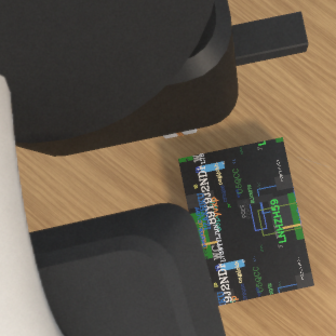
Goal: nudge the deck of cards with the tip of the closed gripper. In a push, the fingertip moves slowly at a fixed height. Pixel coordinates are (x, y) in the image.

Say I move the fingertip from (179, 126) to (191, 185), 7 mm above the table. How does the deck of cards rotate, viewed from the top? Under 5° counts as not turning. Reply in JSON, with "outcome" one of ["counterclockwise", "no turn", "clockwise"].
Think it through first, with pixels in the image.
In the image, it goes mostly down.
The center of mass is at (245, 221).
The push's line passes left of the center of mass.
Pushing down, left of the center of mass, turns it counterclockwise.
Answer: {"outcome": "counterclockwise"}
